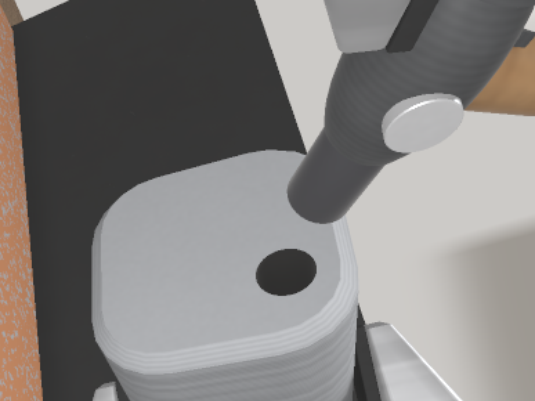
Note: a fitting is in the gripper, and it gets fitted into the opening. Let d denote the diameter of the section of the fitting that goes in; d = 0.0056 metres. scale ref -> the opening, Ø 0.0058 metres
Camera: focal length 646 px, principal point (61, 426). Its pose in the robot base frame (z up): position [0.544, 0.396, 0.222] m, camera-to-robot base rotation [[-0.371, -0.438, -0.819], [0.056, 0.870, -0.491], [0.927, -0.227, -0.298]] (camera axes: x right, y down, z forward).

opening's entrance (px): (285, 271)
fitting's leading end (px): (316, 198)
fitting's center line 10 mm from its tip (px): (381, 107)
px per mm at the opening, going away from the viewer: 8.1
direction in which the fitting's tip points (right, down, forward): [-0.10, 0.32, 0.94]
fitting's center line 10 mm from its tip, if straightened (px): (314, 100)
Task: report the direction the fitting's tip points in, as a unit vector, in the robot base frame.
[-0.87, -0.19, -0.45]
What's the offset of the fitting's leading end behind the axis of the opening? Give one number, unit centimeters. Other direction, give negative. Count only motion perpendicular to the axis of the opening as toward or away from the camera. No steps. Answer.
0.05
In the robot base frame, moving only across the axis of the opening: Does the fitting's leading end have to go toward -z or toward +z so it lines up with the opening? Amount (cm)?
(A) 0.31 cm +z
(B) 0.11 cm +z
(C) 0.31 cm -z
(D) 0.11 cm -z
C
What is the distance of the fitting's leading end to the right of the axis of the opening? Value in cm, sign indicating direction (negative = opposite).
0.31
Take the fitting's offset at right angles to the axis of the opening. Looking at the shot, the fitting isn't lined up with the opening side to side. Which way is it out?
Right
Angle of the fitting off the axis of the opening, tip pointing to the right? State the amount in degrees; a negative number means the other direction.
-26.8
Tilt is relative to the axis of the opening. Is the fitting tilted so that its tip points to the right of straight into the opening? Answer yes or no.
no
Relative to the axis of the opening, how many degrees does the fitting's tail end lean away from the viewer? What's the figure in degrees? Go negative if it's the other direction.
-5.9
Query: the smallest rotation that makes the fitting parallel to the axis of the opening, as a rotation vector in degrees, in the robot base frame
[0, 25, -10]
